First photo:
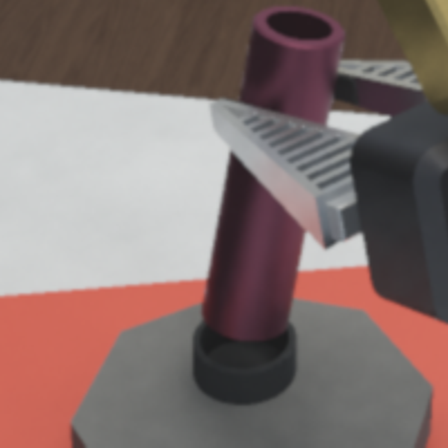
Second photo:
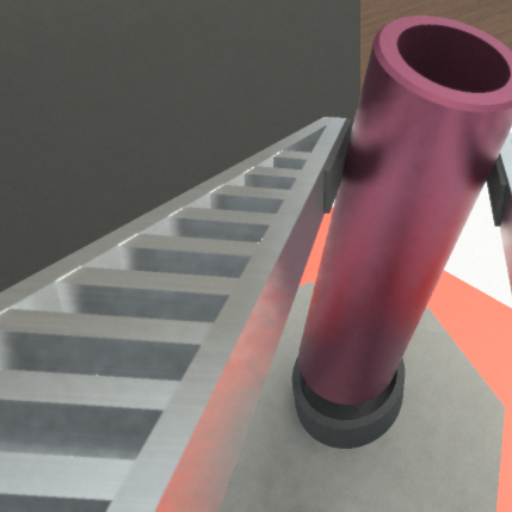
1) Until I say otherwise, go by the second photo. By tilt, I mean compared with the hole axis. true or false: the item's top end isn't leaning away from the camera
true

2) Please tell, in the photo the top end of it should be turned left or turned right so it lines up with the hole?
left

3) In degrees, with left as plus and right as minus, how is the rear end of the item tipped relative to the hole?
-11.1°
